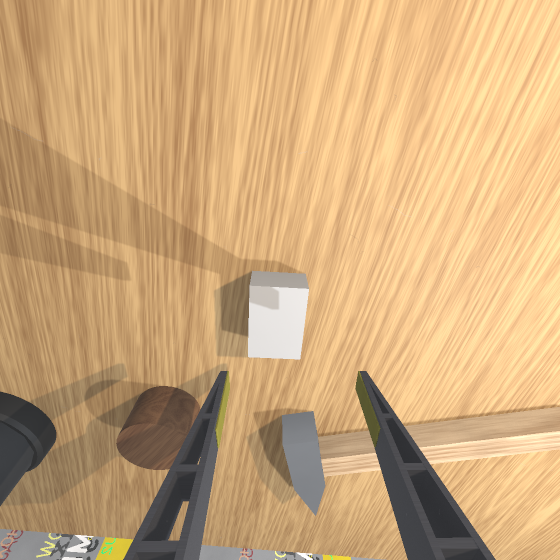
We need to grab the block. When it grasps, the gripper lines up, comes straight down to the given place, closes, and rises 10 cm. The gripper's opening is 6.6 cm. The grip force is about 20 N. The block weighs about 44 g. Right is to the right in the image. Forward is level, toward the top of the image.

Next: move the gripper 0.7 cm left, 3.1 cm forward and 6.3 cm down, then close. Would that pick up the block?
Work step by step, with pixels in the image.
Open fingertips: (228, 274) and (327, 275)
Their height above the table: 0.8 cm
Way in: clear.
The fingers overlap it by 1.4 cm from their tips.
Width at the pads: 3.6 cm
Once gripped, the pads press on it head-on.
Weight: about 44 g
Center of mass: (276, 315), 2.8 cm horizontally from the middle of where it's gripped
The pads can hold that.
Answer: Yes.

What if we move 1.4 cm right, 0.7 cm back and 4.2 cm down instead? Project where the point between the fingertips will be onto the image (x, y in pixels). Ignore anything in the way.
(310, 340)

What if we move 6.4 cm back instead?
(291, 457)
